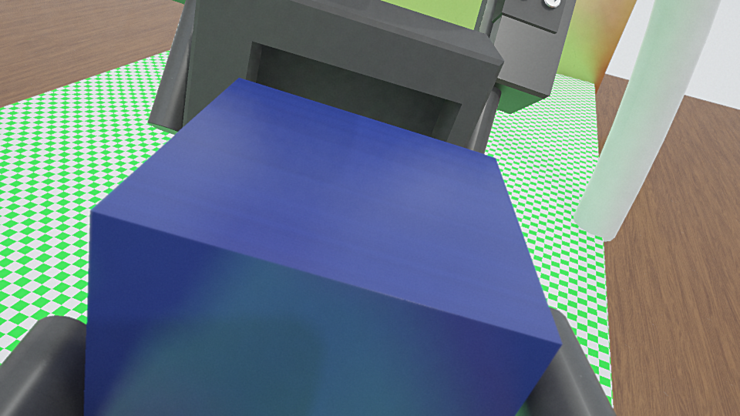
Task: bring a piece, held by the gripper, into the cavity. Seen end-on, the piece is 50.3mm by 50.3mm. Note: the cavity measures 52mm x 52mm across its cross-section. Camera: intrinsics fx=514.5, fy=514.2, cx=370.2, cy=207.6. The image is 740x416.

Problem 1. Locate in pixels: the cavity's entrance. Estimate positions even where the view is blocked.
[333, 165]
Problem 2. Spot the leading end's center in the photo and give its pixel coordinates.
[335, 227]
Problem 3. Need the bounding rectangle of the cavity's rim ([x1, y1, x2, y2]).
[221, 41, 462, 262]
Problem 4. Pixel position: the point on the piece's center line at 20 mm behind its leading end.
[321, 285]
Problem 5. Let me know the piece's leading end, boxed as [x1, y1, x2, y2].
[203, 77, 495, 342]
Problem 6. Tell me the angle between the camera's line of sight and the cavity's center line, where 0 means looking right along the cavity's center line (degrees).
28.4
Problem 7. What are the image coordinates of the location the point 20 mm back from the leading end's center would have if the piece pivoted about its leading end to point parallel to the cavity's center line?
[327, 291]
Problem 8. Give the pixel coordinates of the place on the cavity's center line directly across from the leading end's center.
[321, 234]
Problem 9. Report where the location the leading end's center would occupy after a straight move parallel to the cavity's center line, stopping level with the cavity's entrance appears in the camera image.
[344, 159]
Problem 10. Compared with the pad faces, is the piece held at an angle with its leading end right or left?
Right
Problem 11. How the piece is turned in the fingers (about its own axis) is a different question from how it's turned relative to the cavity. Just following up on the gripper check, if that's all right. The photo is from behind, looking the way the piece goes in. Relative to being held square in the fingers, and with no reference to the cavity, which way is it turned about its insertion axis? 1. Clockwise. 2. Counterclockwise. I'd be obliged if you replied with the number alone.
1
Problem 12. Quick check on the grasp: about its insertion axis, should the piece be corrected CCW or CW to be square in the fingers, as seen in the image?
CCW
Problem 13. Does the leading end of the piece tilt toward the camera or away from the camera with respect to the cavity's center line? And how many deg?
3.1° away
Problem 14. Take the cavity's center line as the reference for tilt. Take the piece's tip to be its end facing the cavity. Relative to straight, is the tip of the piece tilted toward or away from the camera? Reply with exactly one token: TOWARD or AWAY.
AWAY
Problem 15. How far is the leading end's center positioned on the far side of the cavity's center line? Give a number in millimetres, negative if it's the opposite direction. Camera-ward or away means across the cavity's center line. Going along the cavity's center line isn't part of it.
-2.5
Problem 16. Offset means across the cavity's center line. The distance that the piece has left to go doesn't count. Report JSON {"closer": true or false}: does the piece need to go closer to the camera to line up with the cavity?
{"closer": false}
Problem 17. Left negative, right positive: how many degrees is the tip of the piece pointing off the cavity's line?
3.6°
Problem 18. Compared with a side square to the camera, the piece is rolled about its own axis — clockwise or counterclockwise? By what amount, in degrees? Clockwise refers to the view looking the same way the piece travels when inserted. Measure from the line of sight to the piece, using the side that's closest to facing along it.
2.8° clockwise
